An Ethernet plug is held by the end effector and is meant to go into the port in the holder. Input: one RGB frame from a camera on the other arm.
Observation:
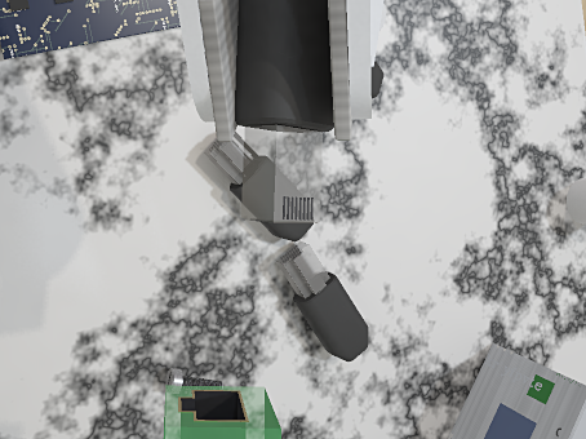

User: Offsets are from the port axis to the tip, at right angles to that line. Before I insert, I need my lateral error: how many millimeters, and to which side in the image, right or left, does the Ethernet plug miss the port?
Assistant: 10 mm, right
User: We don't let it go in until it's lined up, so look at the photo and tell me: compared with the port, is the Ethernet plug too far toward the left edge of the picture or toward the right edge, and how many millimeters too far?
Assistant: Toward the right edge, 10 mm
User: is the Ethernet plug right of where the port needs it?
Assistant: yes
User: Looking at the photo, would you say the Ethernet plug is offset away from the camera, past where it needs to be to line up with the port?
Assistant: Yes
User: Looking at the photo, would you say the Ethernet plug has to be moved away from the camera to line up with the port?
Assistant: No
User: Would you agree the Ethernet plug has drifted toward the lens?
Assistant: No
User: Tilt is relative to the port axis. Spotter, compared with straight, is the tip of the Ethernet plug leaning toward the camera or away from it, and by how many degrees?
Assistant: Toward the camera, 2°
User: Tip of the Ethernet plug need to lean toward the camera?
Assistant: No
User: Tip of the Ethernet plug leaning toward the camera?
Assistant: Yes
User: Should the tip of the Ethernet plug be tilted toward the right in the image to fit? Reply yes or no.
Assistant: yes
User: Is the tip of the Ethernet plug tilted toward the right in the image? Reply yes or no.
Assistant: no
